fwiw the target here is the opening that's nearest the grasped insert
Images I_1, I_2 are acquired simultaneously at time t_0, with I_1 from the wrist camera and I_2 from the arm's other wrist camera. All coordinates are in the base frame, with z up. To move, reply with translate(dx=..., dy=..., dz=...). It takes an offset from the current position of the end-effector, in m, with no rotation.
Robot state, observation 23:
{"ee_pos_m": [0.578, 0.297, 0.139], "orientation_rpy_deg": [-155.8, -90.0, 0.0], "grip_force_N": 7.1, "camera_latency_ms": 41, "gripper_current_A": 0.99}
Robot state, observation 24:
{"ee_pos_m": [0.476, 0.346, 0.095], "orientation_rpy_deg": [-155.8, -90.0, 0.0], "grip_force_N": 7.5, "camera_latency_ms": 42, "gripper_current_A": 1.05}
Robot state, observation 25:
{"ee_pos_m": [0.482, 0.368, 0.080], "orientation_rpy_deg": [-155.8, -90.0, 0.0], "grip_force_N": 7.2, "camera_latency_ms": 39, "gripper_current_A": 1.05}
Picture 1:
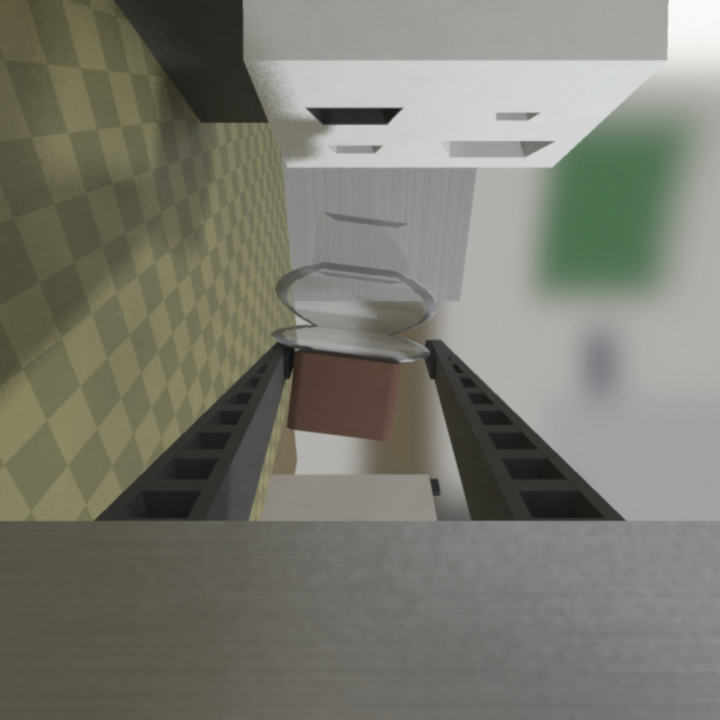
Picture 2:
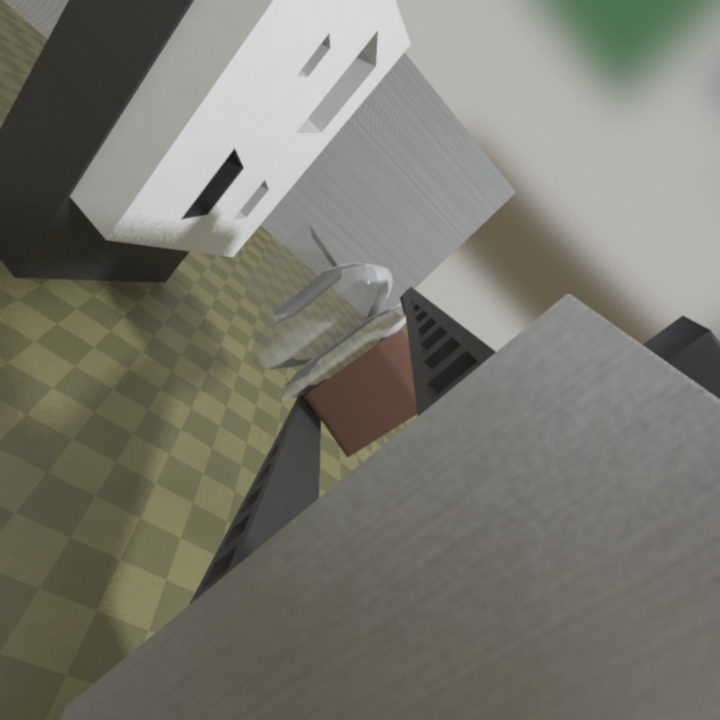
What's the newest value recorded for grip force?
7.2 N

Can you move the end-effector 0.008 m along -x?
translate(dx=-0.008, dy=0.000, dz=0.000)

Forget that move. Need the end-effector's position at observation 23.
[0.578, 0.297, 0.139]
